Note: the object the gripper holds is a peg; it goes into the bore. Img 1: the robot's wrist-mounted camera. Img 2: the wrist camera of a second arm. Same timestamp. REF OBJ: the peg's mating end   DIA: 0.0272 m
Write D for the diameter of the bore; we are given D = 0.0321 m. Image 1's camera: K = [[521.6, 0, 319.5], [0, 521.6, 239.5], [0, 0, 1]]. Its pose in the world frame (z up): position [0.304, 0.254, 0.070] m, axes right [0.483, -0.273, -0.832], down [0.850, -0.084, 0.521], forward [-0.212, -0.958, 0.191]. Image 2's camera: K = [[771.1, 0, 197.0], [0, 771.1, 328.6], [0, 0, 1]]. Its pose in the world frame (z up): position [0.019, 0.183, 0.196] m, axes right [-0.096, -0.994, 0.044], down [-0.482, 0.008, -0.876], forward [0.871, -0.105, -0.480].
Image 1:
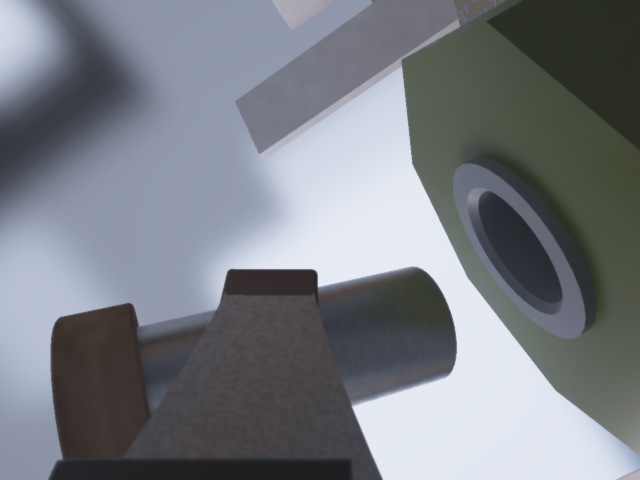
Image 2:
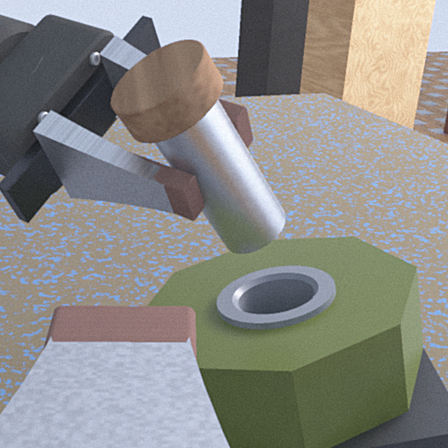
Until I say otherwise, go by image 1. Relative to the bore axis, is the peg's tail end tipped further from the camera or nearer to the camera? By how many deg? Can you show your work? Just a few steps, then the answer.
If it were straight, the peg would be seen about 82° from end-on
It's seen about 63° from end-on
Its tail end leans 82 - 63 = 19° nearer to the camera, so its leading end points further from the camera
Answer: Nearer, 19 degrees
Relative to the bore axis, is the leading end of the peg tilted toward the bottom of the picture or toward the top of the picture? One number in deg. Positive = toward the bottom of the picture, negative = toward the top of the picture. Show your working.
Leading end at (423, 322)
50 mm back along its center line: (213, 377)
If it were straight, that would be at (239, 431)
The difference has a component of 57.2 px toward the top of the picture
At about 4.63 px/mm, that's 57.2 / 4.63 = 12.4 mm
Its tail end leans asin(12.4 / 50) = 14° that way, so its leading end points toward the bottom of the picture
Answer: 14
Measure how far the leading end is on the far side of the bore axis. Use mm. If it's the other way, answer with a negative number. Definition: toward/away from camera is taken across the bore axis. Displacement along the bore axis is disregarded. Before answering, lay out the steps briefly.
Image 1: leading end at (423, 322), bore at (510, 251)
Image 2: leading end at (254, 228), bore at (275, 292)
Let g be the gap along the axis, d the offset away from image 1's camera, and s the offset downward in image 1
s ≈ 3.9 mm
In image 1 it looks 25.6 mm out along the axis: 0.94 g + 0.34 d - 0.01 s = 25.6
In image 2 it looks -3.6 mm across the axis (right is positive): 0.99 d - 0.11 s = -3.6
Solving: g = 28.4 mm, d = -3.2 mm
Answer: -3.2
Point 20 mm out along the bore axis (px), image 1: (442, 292)
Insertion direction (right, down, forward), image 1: [0.86, -0.50, 0.05]
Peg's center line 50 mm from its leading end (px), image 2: (194, 134)
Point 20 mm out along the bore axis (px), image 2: (267, 249)
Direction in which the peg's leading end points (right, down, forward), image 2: [0.48, 0.59, 0.65]
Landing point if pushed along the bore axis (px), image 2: (266, 290)
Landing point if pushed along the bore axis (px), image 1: (524, 262)
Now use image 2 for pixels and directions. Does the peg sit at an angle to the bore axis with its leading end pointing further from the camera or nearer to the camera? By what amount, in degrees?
Further, 17 degrees
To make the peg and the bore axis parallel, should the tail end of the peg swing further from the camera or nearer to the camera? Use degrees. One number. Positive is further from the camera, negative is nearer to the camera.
17
